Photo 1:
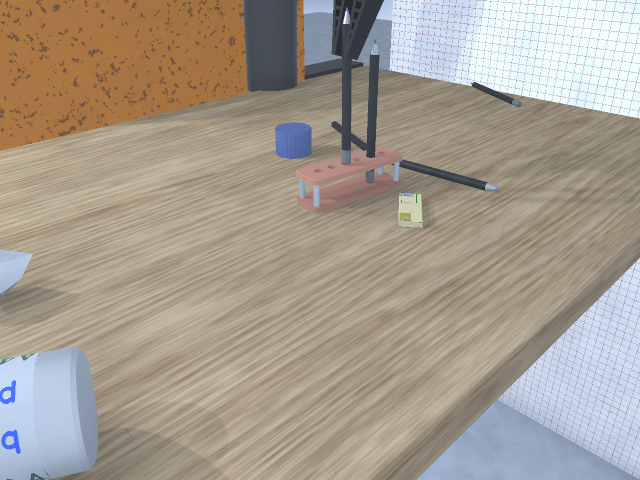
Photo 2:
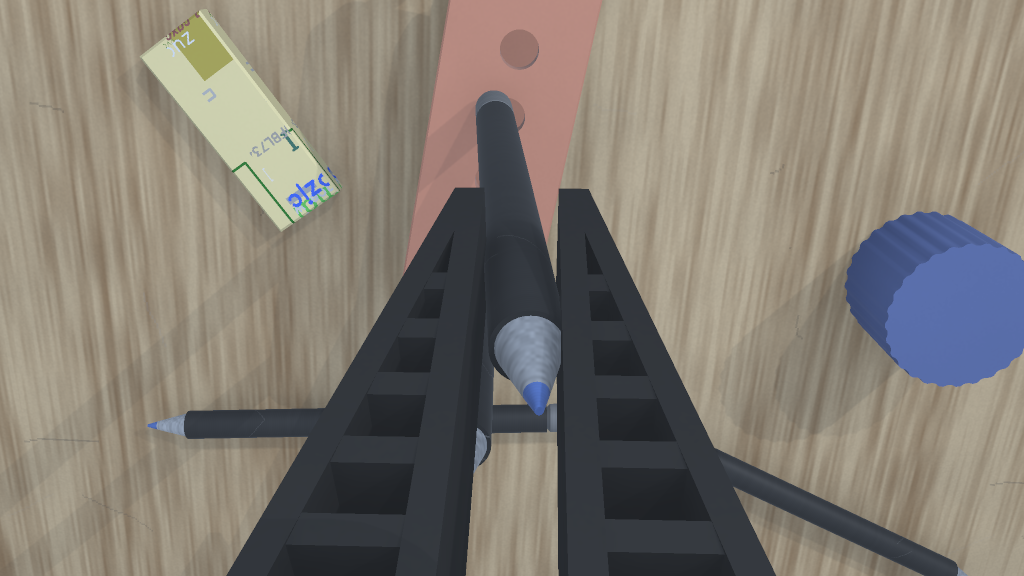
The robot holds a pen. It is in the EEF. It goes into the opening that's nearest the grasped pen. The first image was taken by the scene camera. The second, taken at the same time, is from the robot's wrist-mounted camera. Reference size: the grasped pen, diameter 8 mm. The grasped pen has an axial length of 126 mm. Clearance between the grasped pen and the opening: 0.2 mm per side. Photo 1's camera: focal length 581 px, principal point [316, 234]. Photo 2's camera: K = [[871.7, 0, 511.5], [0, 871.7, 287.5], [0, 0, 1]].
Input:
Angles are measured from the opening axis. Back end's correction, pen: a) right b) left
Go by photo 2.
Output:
b
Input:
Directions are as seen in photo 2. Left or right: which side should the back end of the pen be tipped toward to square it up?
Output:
Left
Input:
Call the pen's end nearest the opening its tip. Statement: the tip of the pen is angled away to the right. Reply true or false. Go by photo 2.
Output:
false
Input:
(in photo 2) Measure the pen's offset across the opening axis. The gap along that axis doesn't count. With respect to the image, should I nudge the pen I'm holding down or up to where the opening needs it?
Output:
down
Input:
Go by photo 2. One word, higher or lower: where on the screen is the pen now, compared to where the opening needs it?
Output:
higher
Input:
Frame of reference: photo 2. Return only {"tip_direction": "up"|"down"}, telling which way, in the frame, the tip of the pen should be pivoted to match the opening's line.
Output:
{"tip_direction": "down"}
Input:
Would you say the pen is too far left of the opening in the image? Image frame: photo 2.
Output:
Yes
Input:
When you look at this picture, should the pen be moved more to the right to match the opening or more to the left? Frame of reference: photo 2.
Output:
right
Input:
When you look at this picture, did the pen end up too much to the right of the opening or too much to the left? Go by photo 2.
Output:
left
